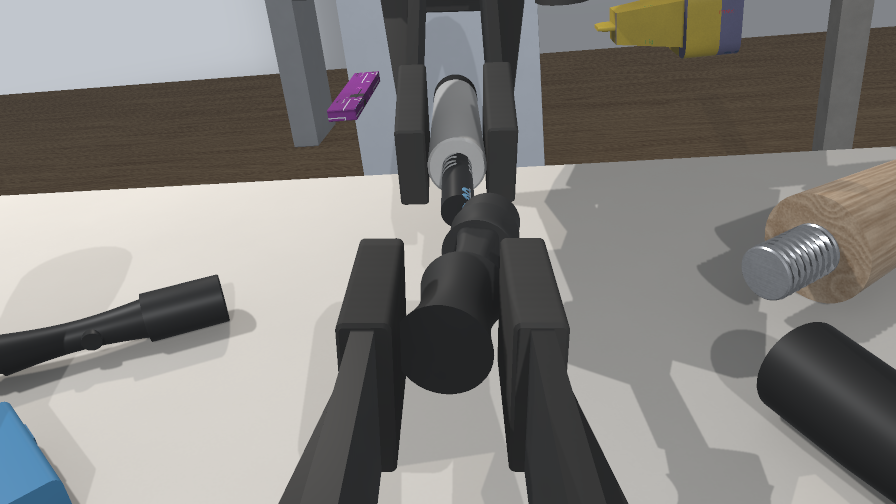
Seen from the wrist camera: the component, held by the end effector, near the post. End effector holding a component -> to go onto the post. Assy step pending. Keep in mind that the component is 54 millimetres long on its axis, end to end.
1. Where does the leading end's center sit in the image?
(489, 221)

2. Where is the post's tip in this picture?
(458, 211)

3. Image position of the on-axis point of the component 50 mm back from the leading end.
(447, 337)

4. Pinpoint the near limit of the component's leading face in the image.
(487, 192)

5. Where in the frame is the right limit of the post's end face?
(475, 210)

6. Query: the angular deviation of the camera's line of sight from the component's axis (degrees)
23°

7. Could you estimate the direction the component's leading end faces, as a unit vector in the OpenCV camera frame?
[0.18, -0.40, 0.90]

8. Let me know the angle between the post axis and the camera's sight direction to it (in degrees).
20°

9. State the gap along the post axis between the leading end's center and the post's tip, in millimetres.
2 mm

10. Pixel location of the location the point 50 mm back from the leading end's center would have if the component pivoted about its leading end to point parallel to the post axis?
(505, 336)

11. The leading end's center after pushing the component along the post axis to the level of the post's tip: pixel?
(489, 218)

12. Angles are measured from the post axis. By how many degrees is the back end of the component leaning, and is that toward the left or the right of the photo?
10°, toward the left.

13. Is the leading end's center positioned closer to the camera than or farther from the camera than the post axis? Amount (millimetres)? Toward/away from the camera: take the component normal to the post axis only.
farther, 2 mm

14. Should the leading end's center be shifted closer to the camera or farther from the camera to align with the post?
closer

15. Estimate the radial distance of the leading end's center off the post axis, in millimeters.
7 mm
